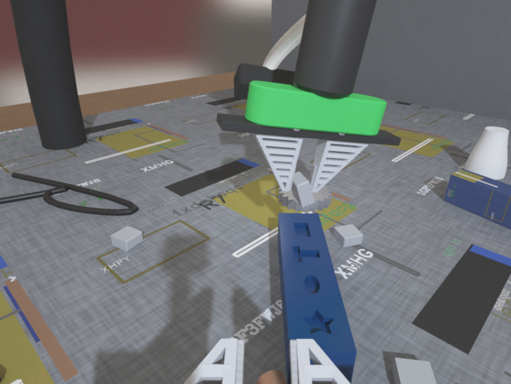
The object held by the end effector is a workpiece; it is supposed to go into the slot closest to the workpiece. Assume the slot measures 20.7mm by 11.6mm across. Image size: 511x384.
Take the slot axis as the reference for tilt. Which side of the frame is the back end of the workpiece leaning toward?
Left
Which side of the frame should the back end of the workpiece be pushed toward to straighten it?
Right
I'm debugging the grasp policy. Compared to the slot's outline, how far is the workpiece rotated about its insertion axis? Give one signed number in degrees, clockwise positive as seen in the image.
-16°
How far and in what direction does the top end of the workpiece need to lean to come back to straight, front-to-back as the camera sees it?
7° away from the camera
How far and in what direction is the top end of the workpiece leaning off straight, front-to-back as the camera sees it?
7° toward the camera
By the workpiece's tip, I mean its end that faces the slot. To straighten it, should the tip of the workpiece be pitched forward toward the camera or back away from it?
The tip should be pitched forward toward the camera.
